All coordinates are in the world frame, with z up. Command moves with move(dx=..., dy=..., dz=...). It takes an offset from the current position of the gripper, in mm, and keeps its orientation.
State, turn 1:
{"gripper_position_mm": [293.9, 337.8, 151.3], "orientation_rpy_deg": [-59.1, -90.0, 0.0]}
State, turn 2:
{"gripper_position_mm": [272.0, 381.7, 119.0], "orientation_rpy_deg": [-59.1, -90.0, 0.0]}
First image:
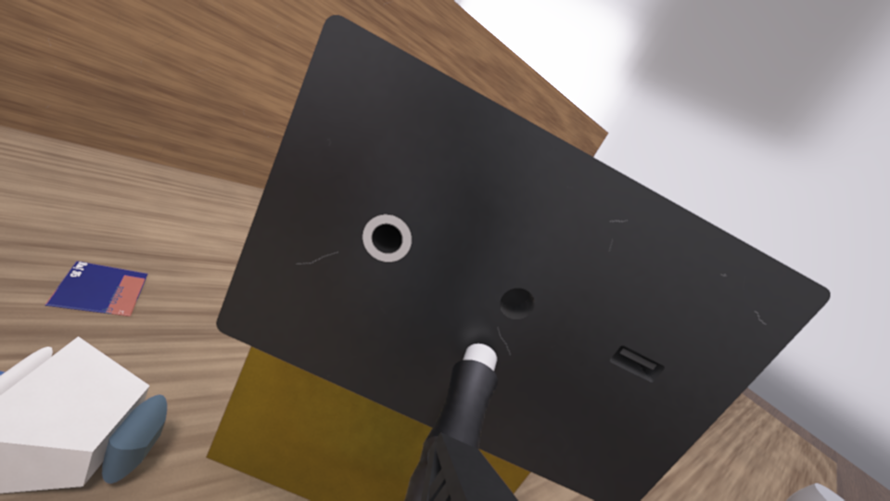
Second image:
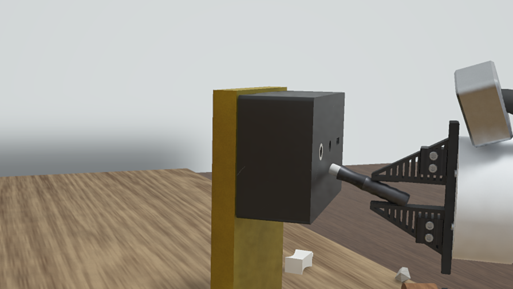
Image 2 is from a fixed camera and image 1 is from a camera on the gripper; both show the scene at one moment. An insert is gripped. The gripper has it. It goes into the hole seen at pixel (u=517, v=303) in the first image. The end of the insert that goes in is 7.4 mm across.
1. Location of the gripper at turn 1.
[293.9, 337.8, 151.3]

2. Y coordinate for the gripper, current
381.7 mm
